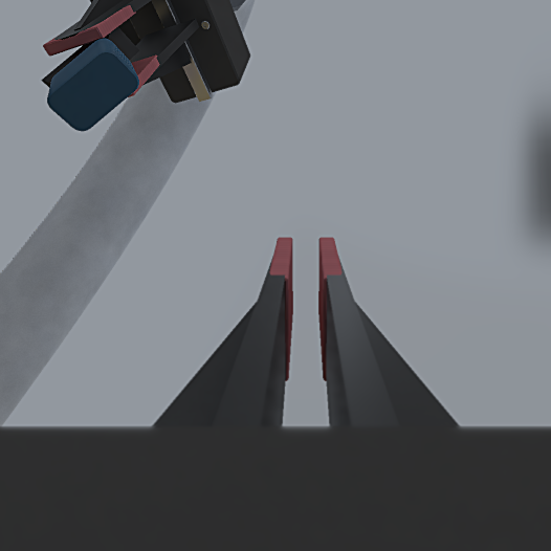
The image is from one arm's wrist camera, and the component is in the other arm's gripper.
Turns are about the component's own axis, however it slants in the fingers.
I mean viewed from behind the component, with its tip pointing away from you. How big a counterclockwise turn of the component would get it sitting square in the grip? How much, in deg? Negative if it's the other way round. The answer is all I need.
+16
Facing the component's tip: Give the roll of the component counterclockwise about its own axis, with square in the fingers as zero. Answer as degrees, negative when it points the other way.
+16
